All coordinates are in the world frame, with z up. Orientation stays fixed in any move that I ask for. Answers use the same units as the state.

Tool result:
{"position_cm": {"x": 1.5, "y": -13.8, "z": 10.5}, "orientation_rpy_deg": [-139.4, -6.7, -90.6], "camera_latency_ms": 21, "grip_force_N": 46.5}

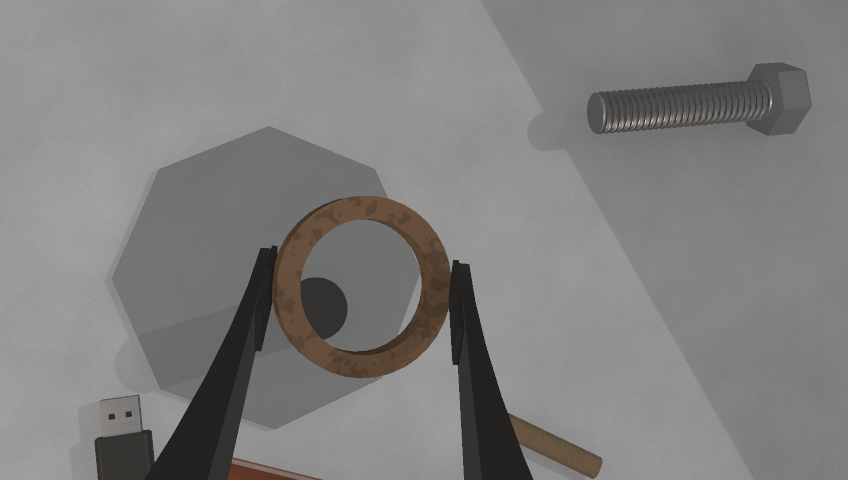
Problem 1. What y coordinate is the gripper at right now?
-13.8 cm
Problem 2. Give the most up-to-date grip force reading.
46.5 N
